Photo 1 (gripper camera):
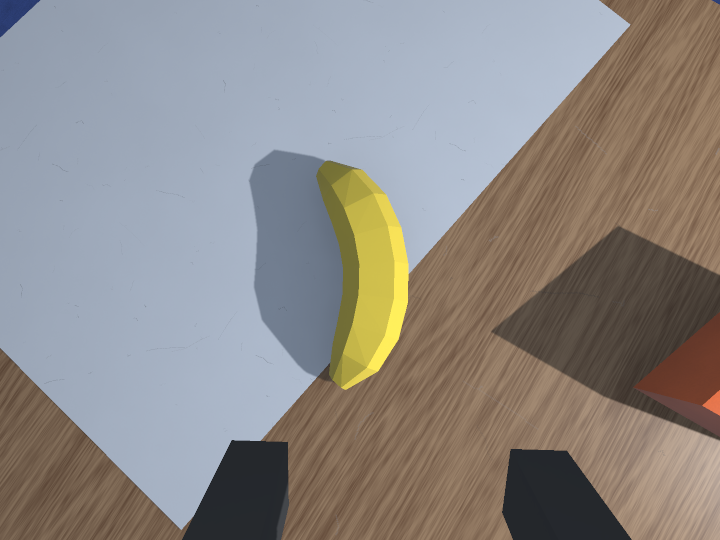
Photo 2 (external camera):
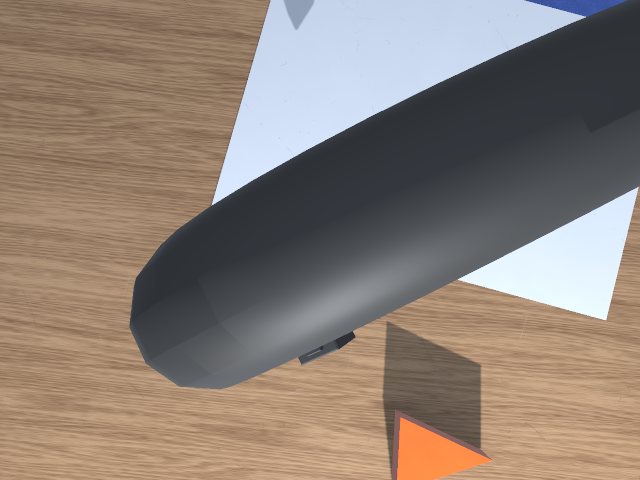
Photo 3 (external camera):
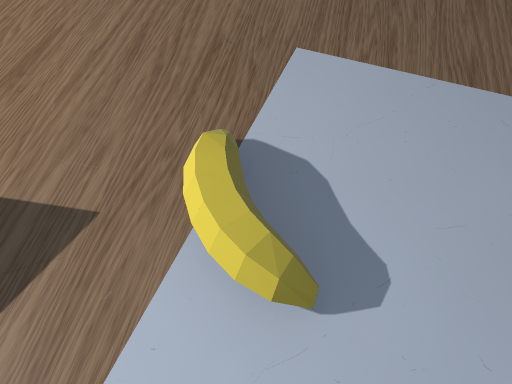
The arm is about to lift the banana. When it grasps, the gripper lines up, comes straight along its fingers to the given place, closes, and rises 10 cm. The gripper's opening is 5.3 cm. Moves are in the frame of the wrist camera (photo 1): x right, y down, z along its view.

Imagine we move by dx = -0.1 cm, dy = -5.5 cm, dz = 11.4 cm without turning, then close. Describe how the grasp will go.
It's held firmly, and lifts cleanly.

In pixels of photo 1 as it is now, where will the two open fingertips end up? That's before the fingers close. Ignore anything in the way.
[324, 258] and [424, 261]

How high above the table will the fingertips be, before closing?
1.0 cm

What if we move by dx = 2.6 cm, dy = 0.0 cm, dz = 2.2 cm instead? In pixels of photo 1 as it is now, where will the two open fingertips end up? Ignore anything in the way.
[388, 433] and [564, 439]

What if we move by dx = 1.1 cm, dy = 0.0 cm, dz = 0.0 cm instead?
[333, 470] and [548, 477]

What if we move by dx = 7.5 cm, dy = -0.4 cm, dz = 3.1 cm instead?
[537, 410] and [701, 415]

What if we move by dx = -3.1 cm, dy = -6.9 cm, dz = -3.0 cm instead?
[77, 158] and [384, 166]
